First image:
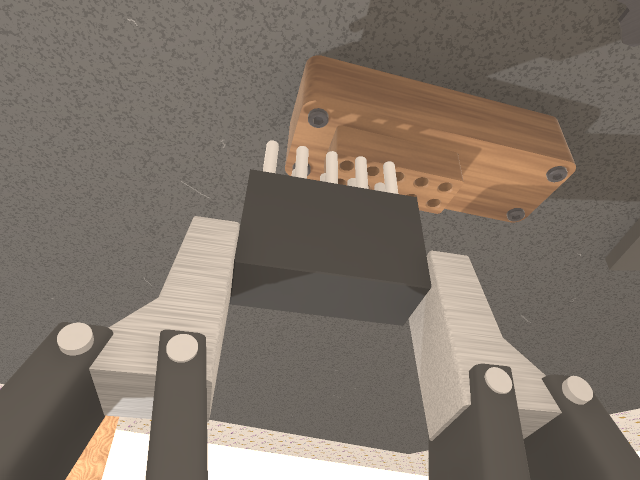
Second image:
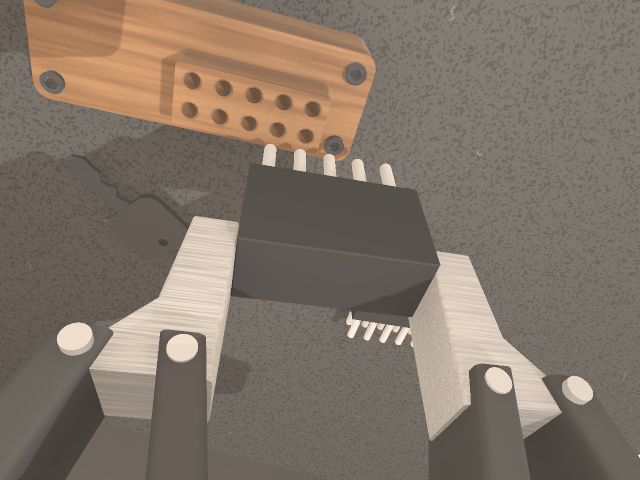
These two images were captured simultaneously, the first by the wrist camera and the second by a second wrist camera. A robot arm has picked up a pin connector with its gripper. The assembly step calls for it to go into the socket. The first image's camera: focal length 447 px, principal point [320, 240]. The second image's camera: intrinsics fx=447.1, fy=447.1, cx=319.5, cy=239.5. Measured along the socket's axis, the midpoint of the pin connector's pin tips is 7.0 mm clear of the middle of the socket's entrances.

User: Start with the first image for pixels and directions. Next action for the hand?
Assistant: Tilt the pin connector's tail end 4° to the far side, pivoting on its leading end. Twist it 3° clockwise, as seen from its tail end. Move the pin connector 18.4 mm right and 16.7 mm to the far side. Then push it straight in.
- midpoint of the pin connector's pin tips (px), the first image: [328, 166]
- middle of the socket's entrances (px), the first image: [392, 186]
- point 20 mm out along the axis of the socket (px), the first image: [396, 238]
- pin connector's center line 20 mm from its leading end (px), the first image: [327, 220]
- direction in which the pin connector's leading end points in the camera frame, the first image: [0.02, -0.77, 0.63]
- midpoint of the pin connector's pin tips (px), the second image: [325, 171]
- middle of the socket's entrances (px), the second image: [251, 110]
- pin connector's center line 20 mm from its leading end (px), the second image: [328, 215]
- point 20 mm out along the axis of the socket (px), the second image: [244, 142]
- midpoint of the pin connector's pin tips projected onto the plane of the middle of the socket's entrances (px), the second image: [324, 159]
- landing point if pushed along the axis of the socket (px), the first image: [329, 148]

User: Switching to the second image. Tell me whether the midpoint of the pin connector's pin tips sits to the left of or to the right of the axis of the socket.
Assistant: right
